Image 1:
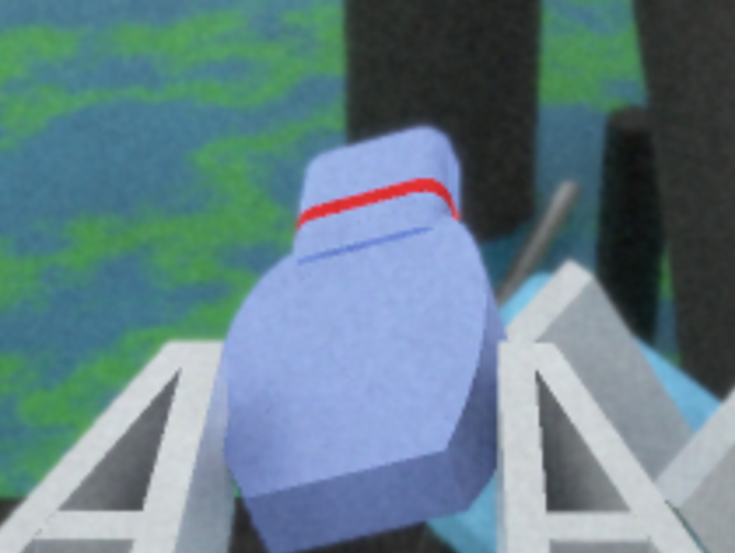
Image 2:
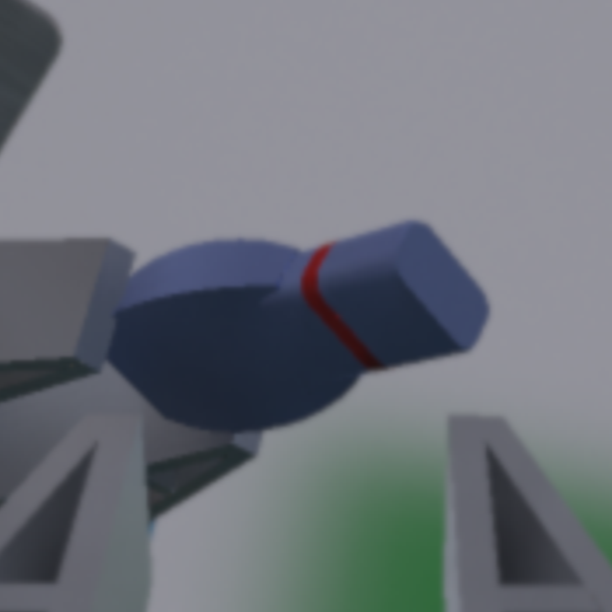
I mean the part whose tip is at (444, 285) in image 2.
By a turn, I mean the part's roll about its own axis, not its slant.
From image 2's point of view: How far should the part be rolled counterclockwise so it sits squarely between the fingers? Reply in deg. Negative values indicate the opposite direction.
17
